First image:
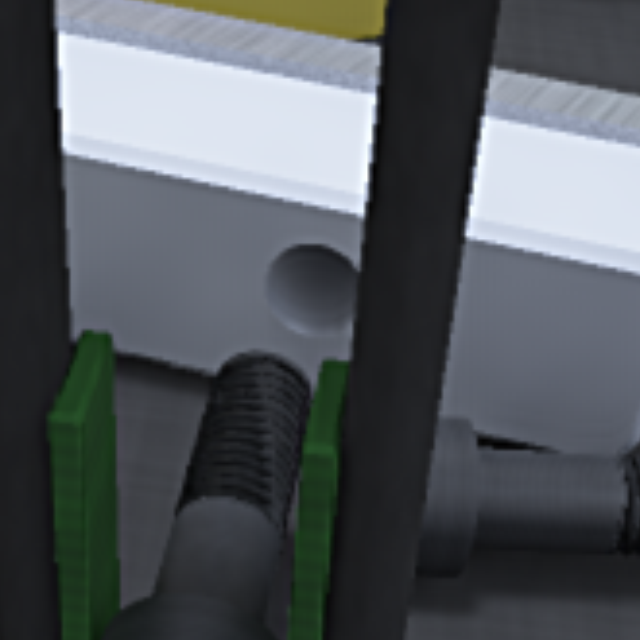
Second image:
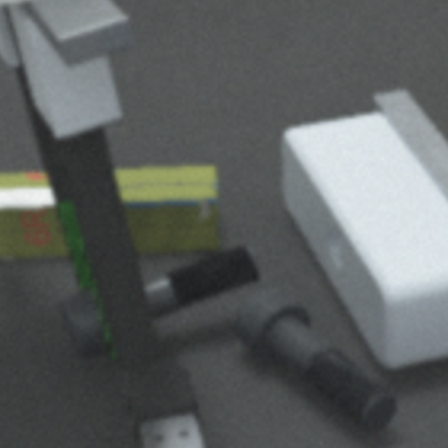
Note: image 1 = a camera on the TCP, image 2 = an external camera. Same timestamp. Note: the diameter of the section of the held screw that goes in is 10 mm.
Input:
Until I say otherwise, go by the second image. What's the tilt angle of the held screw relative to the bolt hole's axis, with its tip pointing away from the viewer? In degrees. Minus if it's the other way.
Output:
1
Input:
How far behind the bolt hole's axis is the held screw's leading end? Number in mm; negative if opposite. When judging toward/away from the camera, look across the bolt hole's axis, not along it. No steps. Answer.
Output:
0.3
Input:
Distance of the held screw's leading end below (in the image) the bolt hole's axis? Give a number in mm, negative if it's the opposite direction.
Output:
0.0
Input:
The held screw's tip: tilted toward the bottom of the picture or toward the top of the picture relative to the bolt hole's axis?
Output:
up
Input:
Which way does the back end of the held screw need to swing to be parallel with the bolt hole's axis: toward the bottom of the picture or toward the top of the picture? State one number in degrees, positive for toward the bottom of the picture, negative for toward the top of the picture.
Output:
-9
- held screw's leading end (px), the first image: (263, 390)
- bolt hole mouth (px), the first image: (314, 290)
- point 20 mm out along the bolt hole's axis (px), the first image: (267, 386)
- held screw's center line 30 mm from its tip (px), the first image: (207, 611)
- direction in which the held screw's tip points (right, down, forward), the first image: [0.20, -0.72, 0.66]
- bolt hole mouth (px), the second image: (334, 246)
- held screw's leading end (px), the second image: (251, 262)
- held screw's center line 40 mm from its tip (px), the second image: (93, 320)
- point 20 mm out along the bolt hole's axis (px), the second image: (254, 262)
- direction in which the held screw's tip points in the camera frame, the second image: [0.91, -0.34, 0.24]
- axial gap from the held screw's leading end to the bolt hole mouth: 20.7 mm
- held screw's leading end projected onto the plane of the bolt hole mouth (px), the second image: (334, 245)
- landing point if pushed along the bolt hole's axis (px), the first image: (311, 291)
